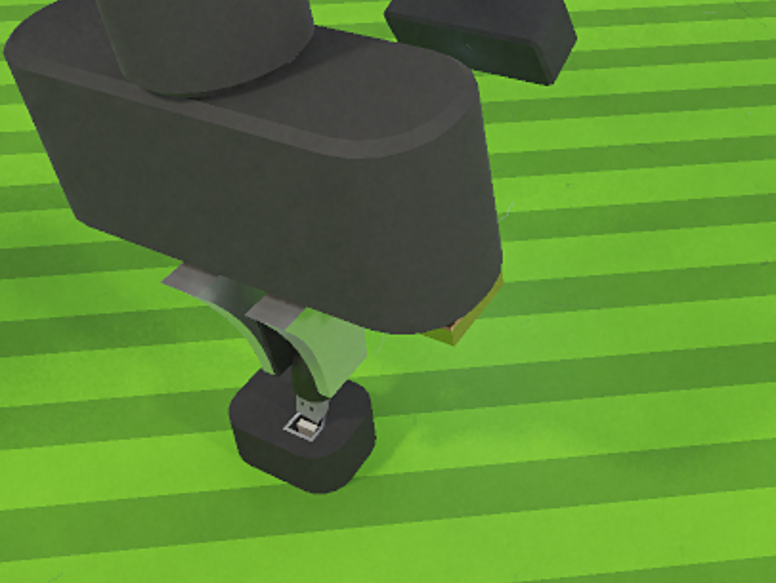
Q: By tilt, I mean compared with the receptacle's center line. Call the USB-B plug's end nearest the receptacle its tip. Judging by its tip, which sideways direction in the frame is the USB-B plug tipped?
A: Left

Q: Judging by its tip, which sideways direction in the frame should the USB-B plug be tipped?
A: Right

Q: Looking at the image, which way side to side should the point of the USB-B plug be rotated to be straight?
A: Right

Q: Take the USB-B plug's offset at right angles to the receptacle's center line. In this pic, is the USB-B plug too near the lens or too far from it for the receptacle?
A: Too far

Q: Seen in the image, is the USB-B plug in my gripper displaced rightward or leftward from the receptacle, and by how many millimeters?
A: Rightward, 2.8 mm
